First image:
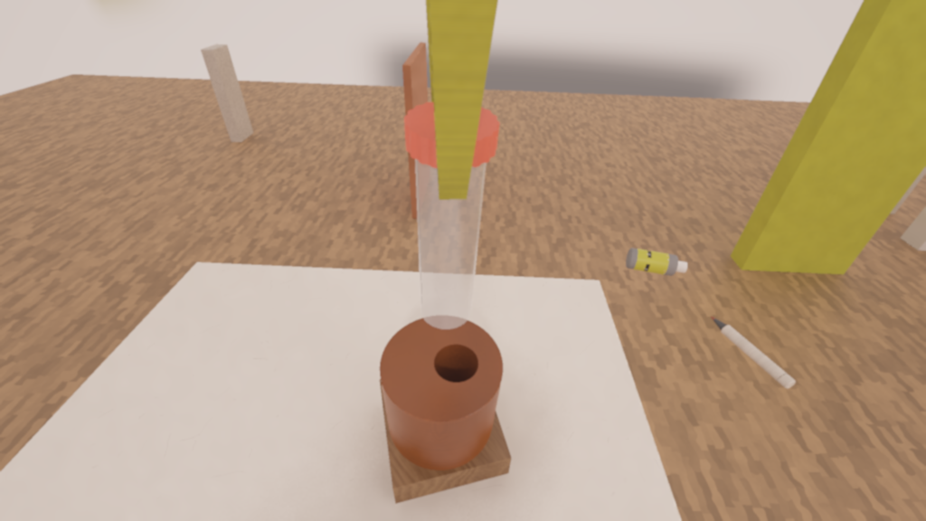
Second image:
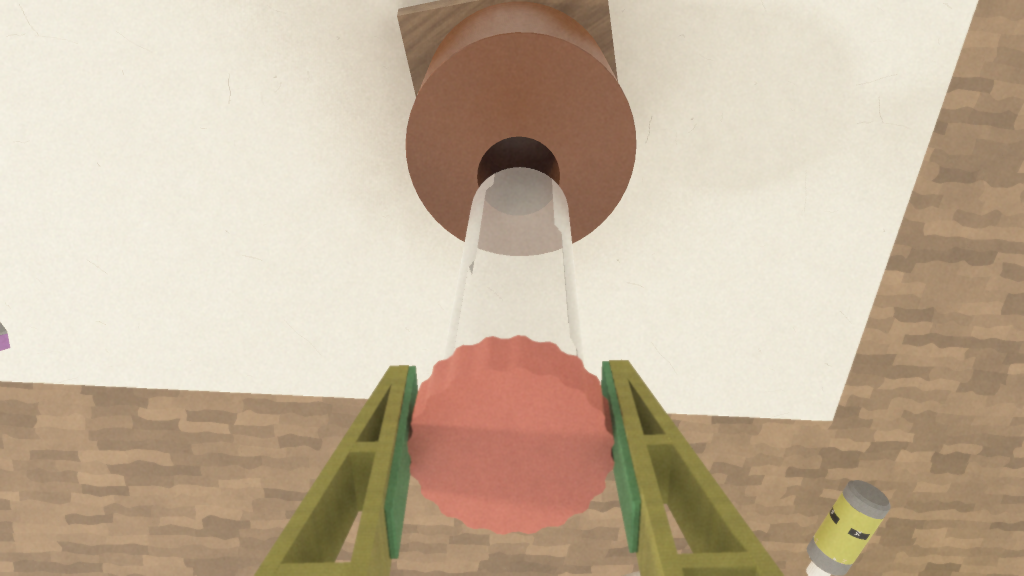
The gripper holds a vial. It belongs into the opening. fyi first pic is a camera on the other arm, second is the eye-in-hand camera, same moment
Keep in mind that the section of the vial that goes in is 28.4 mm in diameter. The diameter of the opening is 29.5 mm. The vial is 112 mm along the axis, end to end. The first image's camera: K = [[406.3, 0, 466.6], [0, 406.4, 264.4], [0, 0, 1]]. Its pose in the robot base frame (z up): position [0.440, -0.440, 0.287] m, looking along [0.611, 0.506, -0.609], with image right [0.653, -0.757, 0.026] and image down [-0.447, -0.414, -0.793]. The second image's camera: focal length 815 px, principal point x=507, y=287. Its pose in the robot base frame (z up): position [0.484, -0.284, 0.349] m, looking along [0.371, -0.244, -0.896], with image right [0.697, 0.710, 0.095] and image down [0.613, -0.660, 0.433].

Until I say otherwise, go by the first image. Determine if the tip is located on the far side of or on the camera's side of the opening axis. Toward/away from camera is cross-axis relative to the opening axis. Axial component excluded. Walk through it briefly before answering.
The first image: tip at x=446, y=309, opening at x=456, y=362
The second image: tip at x=519, y=212, opening at x=518, y=177
Let g be the gap along the axis, d the offset away from the first image's camera, and s the offset to the right in the first image
s ≈ -7.5 mm
In the first image it looks 28.6 mm out along the axis: 0.55 g + 0.83 d + 0.02 s = 28.6
In the second image it looks 0.0 mm across the axis (right is positive): 0.99 d - 0.13 s = 0.0
Solving: g = 53.8 mm, d = -1.0 mm
Answer: camera's side
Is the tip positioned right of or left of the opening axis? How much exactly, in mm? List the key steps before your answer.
Tip at x=446, y=309, opening at x=456, y=362
Gap along the axis ≈ 53.5 mm
Pushed straight in, it lands at x=444, y=363
Its miss has a component of 11.4 px left
Scale that way ≈ 1.53 px/mm
Offset = 11.4 / 1.53 = 7.5 mm
Answer: 7.5 mm left
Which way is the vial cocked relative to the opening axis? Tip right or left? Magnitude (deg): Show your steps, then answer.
Tip at x=446, y=309
50 mm back along its center line: x=448, y=243
If it were straight, that would be at x=447, y=241
The difference has a component of 0.5 px right
At about 2.08 px/mm, that's 0.5 / 2.08 = 0.2 mm
Its tail end leans asin(0.2 / 50) = 0° that way
Answer: 0°
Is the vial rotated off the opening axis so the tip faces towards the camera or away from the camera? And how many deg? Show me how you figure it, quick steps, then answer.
If it were straight, the vial would be seen about 41° from end-on
It's seen about 39° from end-on
Its tail end leans 41 - 39 = 2° towards the camera, so its tip points away from the camera
Answer: 2° away
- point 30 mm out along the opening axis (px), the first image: x=457, y=334
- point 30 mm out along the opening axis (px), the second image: x=519, y=207
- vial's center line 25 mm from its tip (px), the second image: x=518, y=247
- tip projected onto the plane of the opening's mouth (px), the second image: x=517, y=156
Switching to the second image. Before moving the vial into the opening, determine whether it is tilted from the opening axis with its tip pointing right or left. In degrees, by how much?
2° right
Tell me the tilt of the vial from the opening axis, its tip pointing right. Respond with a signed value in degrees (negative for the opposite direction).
+2
